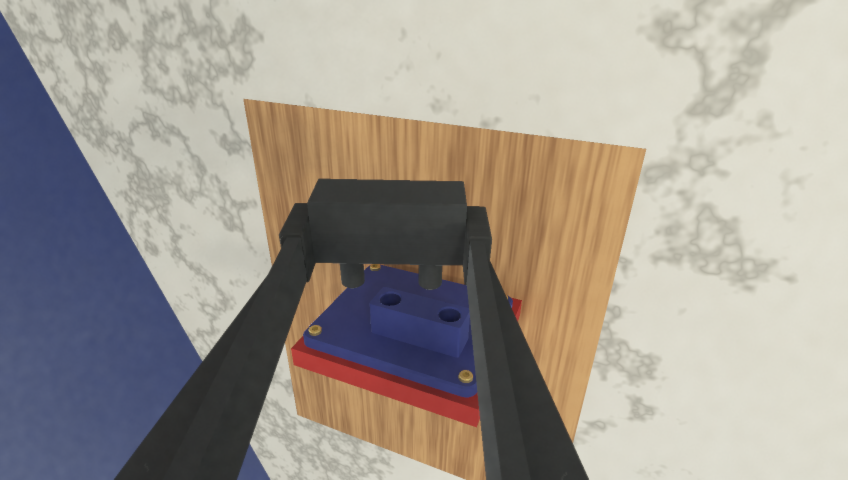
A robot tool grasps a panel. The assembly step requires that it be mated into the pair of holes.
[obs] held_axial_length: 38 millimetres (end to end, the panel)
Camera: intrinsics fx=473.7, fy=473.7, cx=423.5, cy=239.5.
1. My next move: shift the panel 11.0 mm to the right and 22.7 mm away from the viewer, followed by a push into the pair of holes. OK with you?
No. Swing the panel's tail end 4° away from the viewer, pivoting on its leading end. Roll it 22° clockwise, as seen from its tail end. Then make that move, and guide it straight in.

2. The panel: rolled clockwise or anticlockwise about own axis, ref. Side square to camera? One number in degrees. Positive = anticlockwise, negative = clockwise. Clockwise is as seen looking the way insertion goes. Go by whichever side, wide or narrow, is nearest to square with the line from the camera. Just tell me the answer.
-5

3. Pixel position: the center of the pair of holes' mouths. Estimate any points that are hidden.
[419, 306]

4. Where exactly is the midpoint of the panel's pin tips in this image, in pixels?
[391, 282]

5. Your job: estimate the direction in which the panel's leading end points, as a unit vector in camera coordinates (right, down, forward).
[-0.01, 0.84, 0.54]

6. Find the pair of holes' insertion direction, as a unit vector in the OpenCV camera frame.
[-0.01, 0.87, 0.49]

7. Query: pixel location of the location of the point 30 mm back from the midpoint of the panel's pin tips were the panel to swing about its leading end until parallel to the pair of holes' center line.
[389, 208]

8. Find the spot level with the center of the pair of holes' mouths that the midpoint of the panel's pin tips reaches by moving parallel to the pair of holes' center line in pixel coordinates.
[393, 341]
